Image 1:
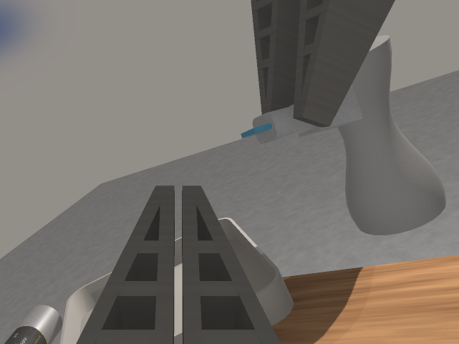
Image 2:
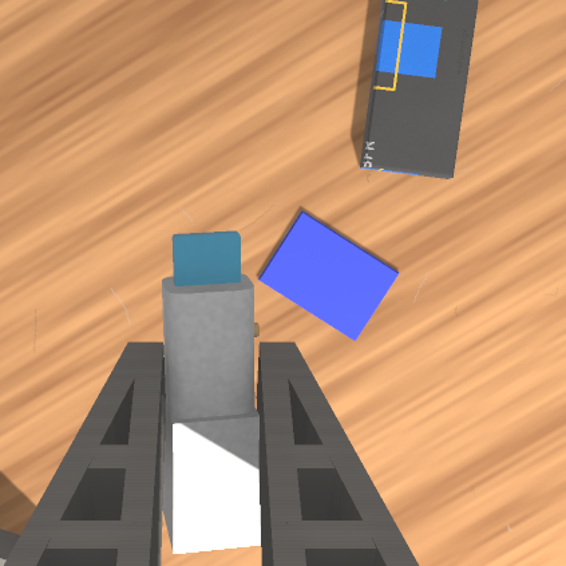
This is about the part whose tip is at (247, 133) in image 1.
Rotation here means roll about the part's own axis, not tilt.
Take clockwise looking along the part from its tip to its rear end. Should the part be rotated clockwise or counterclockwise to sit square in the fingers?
clockwise
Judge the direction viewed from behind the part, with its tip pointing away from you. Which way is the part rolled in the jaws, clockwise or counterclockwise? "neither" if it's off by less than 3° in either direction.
clockwise
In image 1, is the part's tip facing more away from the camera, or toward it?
toward
